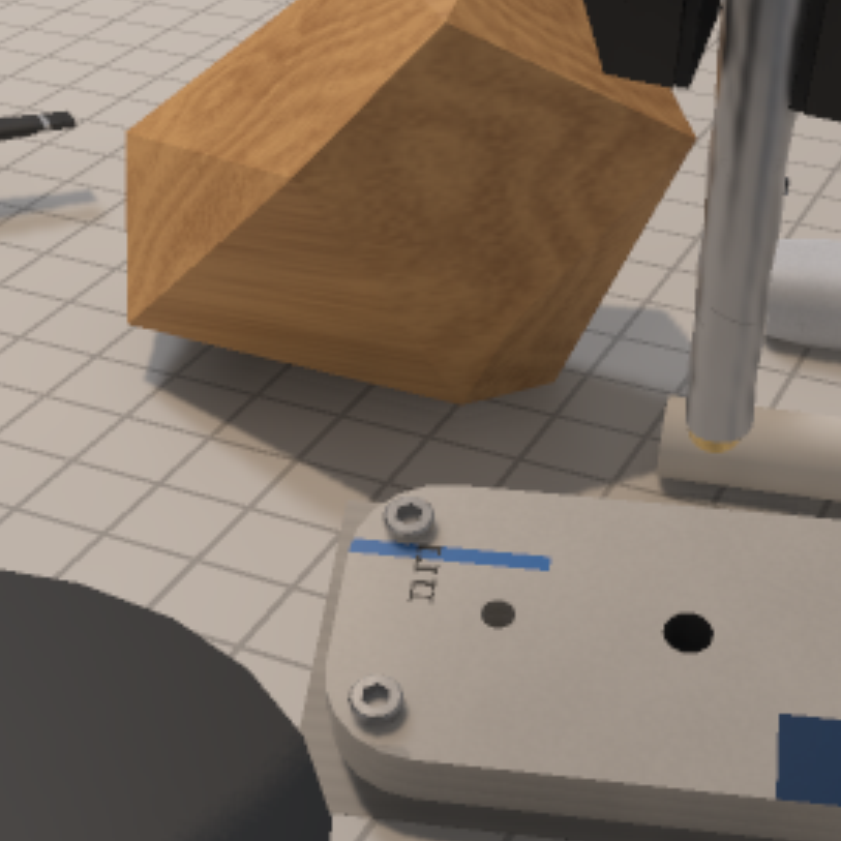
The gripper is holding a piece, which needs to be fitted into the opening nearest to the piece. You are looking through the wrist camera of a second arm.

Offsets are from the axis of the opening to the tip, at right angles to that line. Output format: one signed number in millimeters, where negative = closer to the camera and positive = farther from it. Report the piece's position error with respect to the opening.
-6.0

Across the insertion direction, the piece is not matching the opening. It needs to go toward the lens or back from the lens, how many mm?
Back from the lens, 6.0 mm.
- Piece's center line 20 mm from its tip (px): (737,240)
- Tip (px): (715,433)
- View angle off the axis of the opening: 35°

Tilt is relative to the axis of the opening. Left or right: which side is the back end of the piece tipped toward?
Left

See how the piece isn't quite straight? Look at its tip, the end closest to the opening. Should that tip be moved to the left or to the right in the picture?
Left
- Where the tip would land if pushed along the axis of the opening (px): (673,683)
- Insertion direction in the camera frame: [0.04, 0.56, 0.82]

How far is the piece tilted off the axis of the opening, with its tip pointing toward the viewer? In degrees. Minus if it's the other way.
-1
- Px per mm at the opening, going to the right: 10.7
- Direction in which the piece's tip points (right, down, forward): [0.07, 0.56, 0.83]
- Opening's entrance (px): (688,632)
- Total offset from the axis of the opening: 6.0 mm
